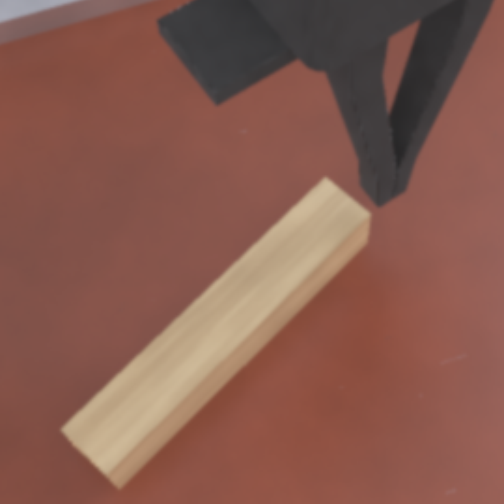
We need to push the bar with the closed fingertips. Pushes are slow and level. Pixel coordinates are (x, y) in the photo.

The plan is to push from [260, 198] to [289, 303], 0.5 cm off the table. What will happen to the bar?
It slides, and turns clockwise by about 20° (seen from above).
